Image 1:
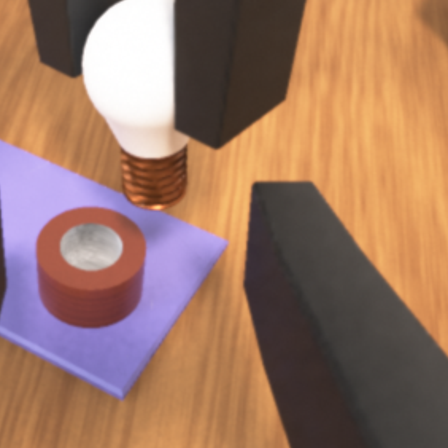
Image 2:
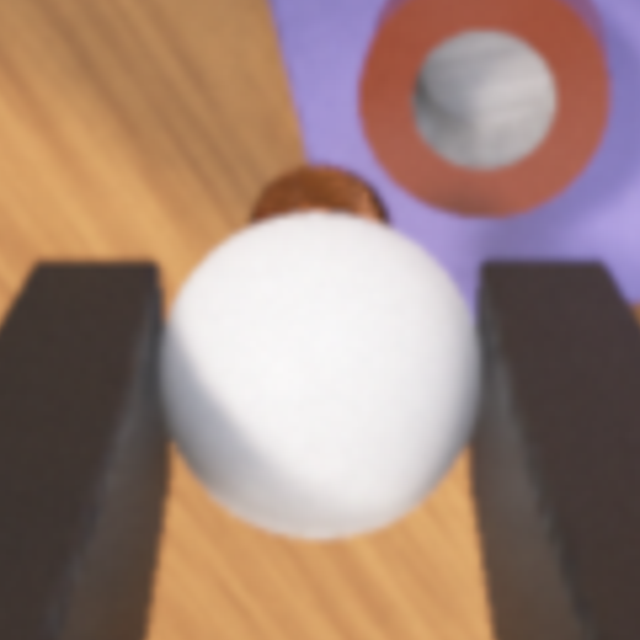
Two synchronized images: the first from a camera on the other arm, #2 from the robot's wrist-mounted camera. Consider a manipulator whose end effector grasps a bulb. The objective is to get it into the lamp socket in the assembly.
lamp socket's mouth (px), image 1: (91, 246)
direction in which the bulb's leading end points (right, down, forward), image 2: [0.00, -0.49, 0.87]
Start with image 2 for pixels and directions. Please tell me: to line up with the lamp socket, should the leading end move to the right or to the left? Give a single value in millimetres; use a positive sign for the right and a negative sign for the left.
11.3
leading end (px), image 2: (319, 229)
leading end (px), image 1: (154, 190)
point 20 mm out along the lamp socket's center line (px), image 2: (473, 181)
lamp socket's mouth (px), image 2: (482, 101)
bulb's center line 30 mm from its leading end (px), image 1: (150, 41)
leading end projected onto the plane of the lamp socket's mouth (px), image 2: (348, 137)
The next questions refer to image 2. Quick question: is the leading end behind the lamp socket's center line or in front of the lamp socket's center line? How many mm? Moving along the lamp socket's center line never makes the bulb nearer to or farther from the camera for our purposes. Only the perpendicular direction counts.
behind, 6.0 mm
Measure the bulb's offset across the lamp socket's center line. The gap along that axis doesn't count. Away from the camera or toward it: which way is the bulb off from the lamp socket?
away
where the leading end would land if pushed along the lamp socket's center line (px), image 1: (147, 268)
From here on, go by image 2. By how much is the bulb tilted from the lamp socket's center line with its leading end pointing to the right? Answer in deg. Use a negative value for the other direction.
-7
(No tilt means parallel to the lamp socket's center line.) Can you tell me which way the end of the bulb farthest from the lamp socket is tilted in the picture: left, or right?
Right
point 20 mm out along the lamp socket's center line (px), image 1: (92, 175)
